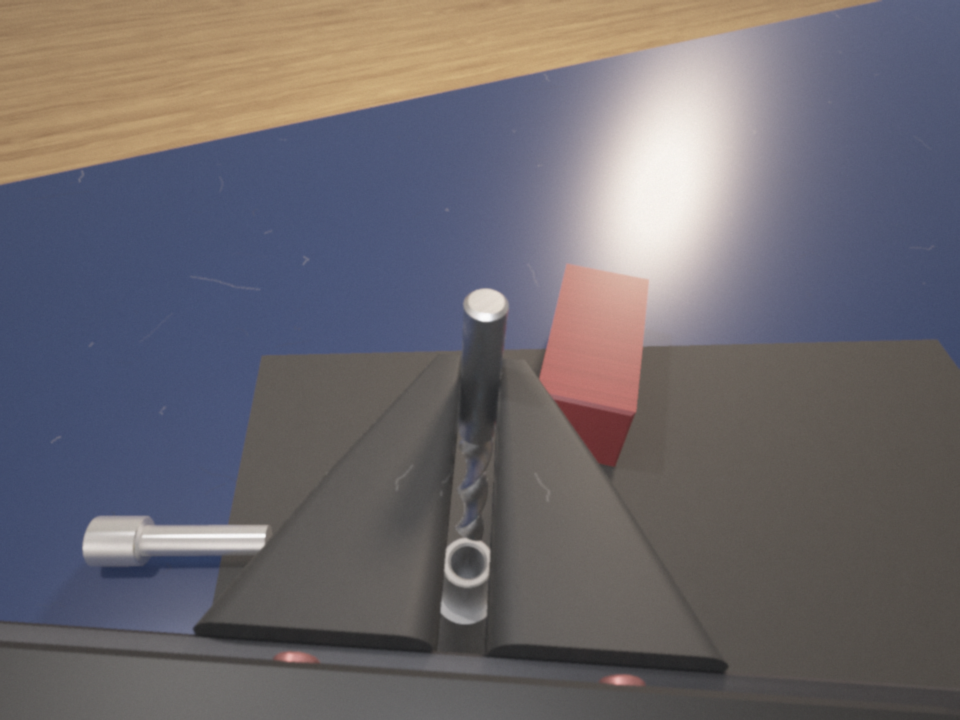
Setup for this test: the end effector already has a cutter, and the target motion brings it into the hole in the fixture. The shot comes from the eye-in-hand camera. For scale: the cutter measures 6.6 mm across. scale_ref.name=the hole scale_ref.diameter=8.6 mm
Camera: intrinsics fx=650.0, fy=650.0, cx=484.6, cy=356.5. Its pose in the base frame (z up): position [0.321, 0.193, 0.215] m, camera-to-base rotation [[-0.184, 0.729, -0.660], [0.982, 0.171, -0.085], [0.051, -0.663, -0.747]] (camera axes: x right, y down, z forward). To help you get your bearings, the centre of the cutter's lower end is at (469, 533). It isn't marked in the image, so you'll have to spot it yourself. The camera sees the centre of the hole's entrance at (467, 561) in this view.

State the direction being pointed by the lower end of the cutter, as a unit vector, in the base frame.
[0.00, 0.00, -1.00]

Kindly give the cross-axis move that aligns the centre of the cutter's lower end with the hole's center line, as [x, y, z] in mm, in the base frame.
[0.0, 0.1, 0.0]

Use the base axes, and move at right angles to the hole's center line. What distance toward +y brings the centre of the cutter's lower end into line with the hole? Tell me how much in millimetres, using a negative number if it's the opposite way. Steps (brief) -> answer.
Move to the right ≈ 0.1 mm, along [-0.13, 0.99, 0.00]
Move further from the camera ≈ 0.0 mm, along [-0.99, -0.13, 0.00]
y: 0.1 × 0.99 + 0.0 × -0.13 = 0.1 mm
Answer: 0.1

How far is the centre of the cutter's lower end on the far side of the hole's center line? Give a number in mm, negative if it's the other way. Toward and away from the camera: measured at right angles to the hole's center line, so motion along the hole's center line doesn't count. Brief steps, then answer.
Lower end at (469, 533), hole at (467, 561)
Gap along the axis ≈ 15.0 mm
Pushed straight in, it lands at (467, 561)
Its miss has a component of 0.0 px further from the camera
Scale that way ≈ 3.87 px/mm
Offset = 0.0 / 3.87 = 0.0 mm
Answer: 0.0
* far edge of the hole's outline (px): (468, 544)
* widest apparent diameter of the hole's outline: 35 px
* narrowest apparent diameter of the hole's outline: 33 px
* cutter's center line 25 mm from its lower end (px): (473, 475)
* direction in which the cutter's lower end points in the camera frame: [-0.05, 0.66, 0.75]
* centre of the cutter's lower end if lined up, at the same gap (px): (469, 533)
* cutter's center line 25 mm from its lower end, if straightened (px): (473, 475)
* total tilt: 0°
